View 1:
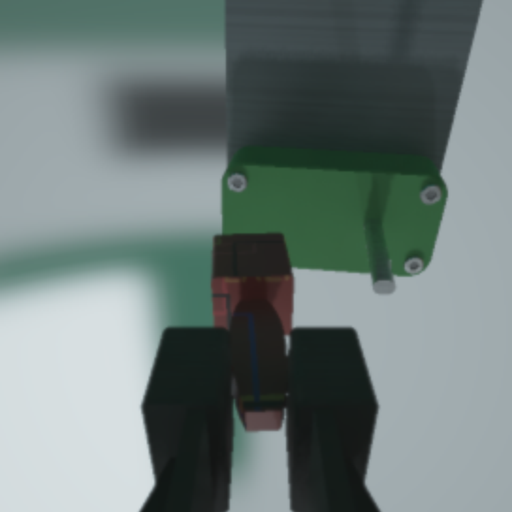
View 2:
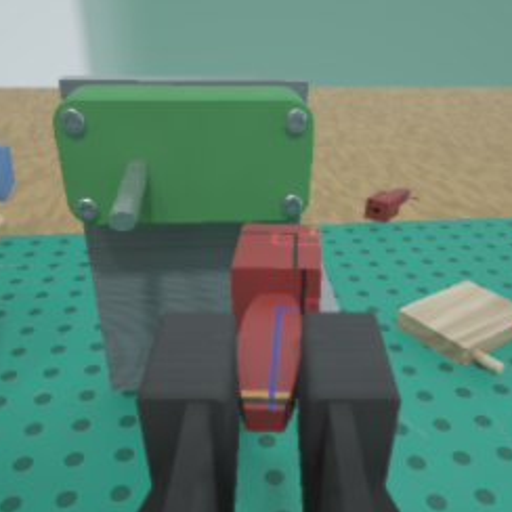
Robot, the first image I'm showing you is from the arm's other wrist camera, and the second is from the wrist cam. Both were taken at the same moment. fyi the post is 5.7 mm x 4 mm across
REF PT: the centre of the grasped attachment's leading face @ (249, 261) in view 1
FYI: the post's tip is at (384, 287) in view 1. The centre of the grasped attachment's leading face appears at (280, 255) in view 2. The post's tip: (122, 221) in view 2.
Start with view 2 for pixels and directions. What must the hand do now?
Tilt the grasped attachment's rear end 10° to the right, pivoting on its leading end. Shift the grasped attachment 33 mm to the left and 6 mm toward the viewer. Then guide it straight on.
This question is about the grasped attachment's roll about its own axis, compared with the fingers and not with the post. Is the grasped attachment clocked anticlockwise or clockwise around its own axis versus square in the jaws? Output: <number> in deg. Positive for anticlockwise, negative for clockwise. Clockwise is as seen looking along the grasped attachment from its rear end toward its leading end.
0
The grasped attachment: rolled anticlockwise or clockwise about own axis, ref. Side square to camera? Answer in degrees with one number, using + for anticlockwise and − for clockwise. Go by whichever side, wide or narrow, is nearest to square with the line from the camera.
4
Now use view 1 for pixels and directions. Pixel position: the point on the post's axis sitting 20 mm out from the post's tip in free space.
(393, 335)
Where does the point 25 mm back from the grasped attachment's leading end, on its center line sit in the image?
(254, 322)
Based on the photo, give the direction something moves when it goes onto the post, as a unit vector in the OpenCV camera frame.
[0.11, -0.58, 0.80]
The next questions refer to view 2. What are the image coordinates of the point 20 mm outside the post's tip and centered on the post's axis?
(109, 264)
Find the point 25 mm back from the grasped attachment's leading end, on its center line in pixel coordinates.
(274, 317)
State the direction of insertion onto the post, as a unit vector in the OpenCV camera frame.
[-0.11, -0.53, 0.84]
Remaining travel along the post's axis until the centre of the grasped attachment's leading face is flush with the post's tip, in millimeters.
5 mm
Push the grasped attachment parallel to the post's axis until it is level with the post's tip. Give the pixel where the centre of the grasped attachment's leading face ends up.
(277, 246)
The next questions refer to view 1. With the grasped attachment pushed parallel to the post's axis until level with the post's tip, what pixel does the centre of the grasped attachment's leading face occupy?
(251, 253)
